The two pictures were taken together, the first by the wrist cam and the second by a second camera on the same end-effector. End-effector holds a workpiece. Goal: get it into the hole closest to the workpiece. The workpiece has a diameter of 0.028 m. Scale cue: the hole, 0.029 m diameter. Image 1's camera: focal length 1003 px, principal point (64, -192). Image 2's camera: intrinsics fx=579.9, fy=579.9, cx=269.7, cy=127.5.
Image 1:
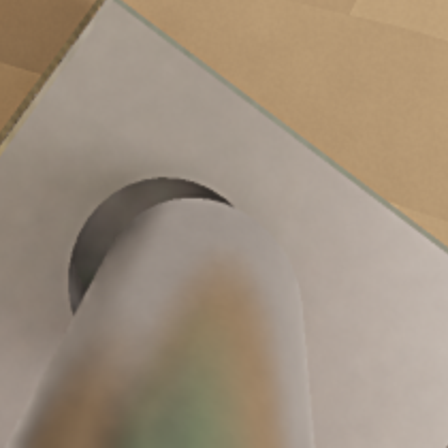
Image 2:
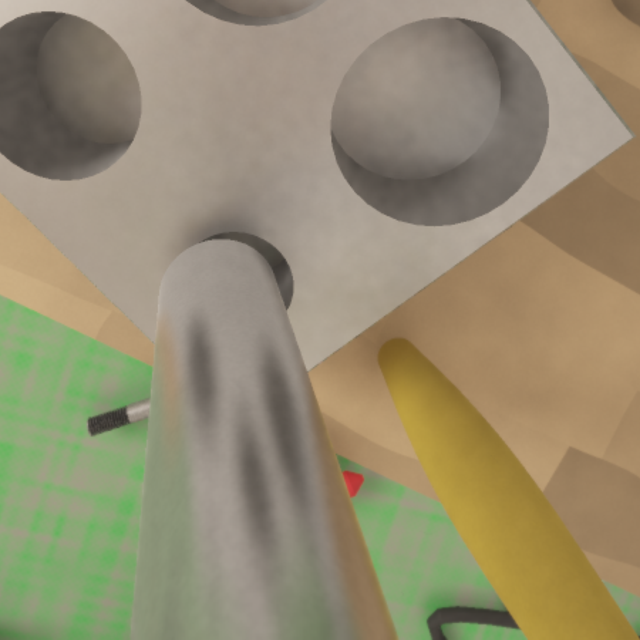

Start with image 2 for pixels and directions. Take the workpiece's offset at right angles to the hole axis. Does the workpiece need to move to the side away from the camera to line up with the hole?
Yes
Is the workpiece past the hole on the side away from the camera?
No
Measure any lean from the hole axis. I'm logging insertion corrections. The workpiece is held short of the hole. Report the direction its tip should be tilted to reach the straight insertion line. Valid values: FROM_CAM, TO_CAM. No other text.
TO_CAM
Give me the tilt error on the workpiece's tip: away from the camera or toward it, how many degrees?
Away from the camera, 5°
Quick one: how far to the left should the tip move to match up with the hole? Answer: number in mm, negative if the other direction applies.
-3.9
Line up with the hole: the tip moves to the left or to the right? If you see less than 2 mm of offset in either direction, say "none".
Right
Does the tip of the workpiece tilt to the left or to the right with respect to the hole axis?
Left
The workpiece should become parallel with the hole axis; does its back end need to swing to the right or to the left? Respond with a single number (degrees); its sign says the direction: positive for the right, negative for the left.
-11
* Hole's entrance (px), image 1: (167, 282)
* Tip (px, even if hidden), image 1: (199, 298)
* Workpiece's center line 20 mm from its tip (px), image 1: (187, 356)
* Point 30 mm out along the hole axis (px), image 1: (190, 345)
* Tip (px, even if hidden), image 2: (218, 290)
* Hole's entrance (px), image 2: (236, 285)
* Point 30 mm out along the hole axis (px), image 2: (219, 360)
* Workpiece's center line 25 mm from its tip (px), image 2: (225, 349)
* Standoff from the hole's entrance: 5.6 mm
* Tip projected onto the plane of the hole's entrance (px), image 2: (221, 279)
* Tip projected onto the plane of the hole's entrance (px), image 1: (194, 288)
